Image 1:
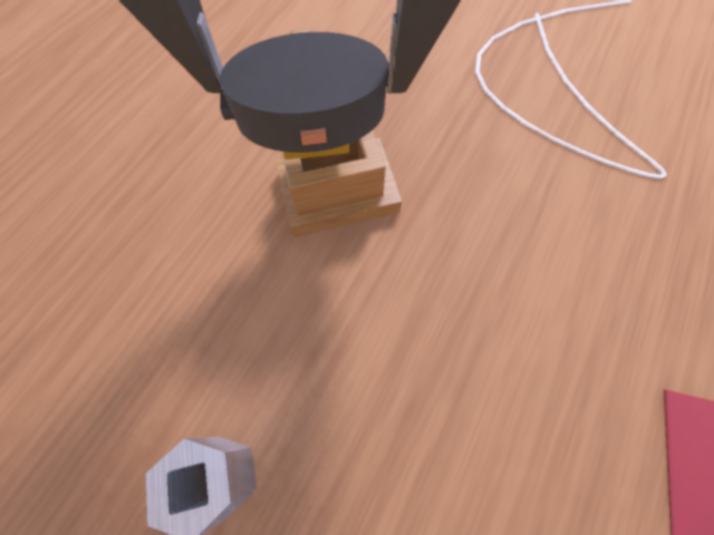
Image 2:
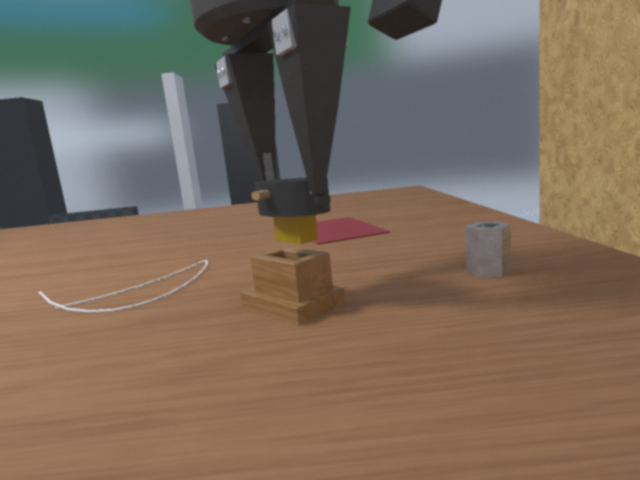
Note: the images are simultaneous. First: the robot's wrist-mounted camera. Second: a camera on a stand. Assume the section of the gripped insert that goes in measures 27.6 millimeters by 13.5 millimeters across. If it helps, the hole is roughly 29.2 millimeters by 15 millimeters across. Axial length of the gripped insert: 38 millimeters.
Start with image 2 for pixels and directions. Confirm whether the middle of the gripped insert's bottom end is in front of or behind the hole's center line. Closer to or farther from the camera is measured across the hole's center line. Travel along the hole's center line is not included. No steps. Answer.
in front
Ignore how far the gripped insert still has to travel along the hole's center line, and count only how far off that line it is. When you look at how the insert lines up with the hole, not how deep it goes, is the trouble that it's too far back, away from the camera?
No
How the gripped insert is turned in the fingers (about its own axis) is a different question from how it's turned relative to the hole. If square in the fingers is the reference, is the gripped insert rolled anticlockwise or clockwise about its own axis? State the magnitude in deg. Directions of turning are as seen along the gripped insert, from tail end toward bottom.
anticlockwise, 8 deg
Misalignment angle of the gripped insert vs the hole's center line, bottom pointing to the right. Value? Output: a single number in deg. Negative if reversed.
0
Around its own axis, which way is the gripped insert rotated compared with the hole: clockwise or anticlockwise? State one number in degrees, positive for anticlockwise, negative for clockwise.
-6
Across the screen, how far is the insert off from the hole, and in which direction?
5.9 mm to the right
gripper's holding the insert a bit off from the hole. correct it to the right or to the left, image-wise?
to the left
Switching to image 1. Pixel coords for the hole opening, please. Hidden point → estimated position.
(330, 151)
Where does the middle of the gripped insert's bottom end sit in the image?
(315, 144)
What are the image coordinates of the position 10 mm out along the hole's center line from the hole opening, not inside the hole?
(329, 136)
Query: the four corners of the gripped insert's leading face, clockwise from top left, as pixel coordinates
(284, 136), (343, 129), (347, 152), (286, 159)
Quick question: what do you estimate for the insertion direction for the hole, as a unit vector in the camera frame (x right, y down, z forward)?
[0.02, 0.38, 0.92]
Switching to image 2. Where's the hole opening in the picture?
(289, 254)
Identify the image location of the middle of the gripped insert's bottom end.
(296, 240)
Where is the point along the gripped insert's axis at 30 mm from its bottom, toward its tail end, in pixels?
(291, 193)
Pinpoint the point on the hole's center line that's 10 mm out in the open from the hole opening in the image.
(287, 239)
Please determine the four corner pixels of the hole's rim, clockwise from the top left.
(266, 254), (283, 249), (313, 253), (295, 259)
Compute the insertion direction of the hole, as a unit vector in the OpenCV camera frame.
[0.10, 0.97, 0.21]
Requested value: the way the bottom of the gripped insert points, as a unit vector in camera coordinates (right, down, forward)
[0.10, 0.98, 0.19]
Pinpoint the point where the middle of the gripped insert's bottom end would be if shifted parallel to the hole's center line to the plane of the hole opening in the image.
(298, 254)
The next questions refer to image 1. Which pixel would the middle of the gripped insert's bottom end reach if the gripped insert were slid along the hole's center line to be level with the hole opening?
(318, 157)
